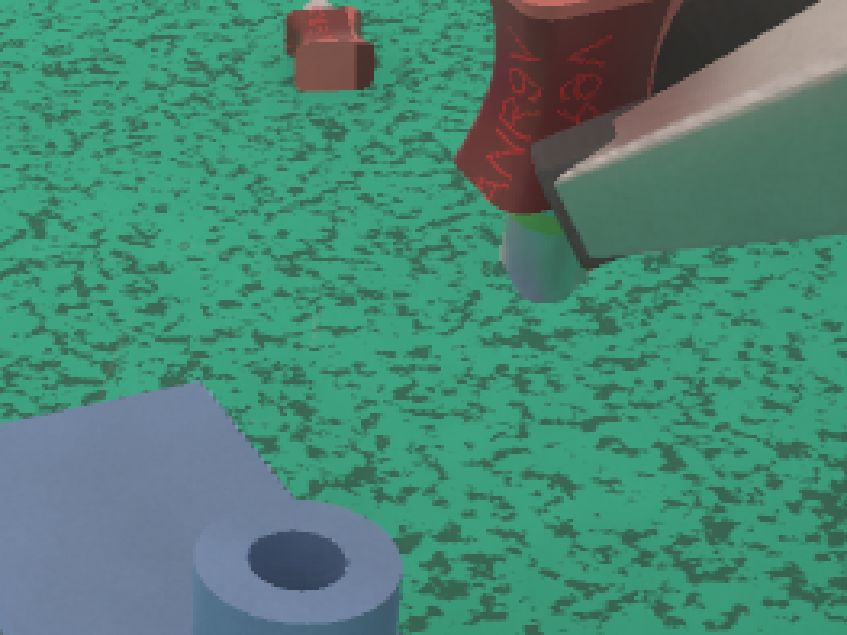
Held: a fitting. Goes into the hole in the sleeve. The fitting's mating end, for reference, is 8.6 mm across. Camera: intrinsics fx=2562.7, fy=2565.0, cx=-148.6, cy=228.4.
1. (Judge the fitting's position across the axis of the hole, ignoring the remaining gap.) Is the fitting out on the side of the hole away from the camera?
Yes

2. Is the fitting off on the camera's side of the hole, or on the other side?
the other side

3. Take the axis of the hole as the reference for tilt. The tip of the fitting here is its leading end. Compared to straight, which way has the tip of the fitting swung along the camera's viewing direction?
Away from the camera

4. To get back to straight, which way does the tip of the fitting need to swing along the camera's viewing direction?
Toward the camera

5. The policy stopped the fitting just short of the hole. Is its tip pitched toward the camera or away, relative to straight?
Its tip is pitched away from the camera.

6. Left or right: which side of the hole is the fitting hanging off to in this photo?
right
